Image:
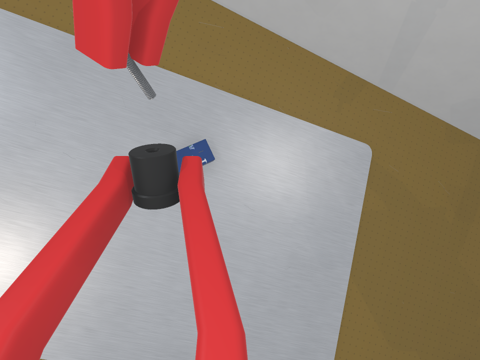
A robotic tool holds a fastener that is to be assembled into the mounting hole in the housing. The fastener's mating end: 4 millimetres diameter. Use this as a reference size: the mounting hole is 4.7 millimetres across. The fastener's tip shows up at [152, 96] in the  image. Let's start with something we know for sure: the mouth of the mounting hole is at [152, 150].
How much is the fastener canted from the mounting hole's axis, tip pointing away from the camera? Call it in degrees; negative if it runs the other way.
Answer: 26

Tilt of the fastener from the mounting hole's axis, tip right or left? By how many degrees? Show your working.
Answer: Tip at [152, 96]
10 mm back along its center line: [139, 77]
If it were straight, that would be at [148, 71]
The difference has a component of 10.3 px left
At about 2.56 px/mm, that's 10.3 / 2.56 = 4.0 mm
Its tail end leans asin(4.0 / 10) = 24° that way, so its tip points right
Final answer: 24 degrees right

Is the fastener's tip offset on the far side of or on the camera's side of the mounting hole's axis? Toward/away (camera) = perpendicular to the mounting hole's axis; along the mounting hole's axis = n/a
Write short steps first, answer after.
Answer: Tip at [152, 96], mounting hole at [152, 150]
Gap along the axis ≈ 22.6 mm
Pushed straight in, it lands at [159, 147]
Its miss has a component of 1.7 px away from the camera
Scale that way ≈ 0.65 px/mm
Offset = 1.7 / 0.65 = 2.6 mm
Final answer: far side
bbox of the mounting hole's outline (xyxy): [147, 148, 157, 151]
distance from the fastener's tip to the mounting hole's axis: 4.0 mm
